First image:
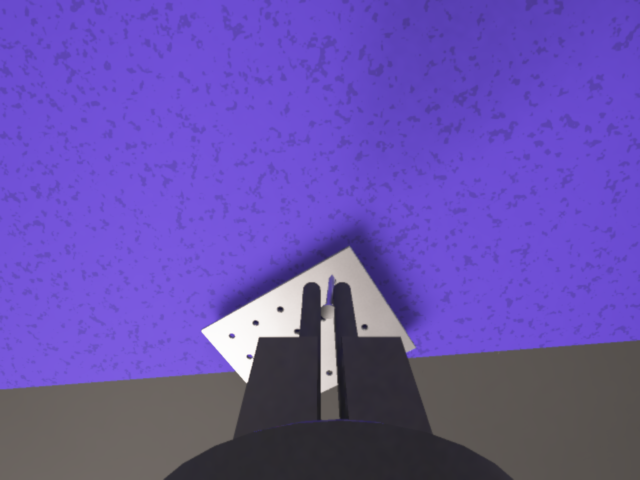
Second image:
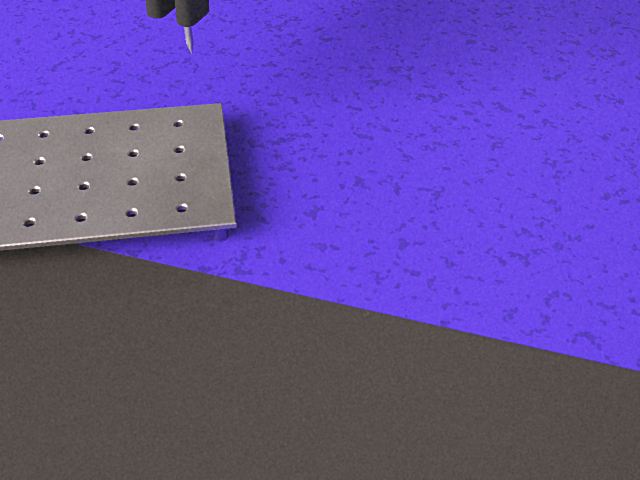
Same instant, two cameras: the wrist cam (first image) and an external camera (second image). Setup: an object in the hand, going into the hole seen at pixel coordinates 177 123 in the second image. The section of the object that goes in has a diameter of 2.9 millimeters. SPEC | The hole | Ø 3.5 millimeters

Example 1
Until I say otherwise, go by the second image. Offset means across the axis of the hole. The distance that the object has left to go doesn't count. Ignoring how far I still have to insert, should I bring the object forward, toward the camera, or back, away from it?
I should bring it forward.
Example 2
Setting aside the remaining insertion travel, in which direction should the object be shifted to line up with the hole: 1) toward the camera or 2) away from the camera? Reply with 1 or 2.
1
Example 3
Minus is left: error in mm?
8.5 mm
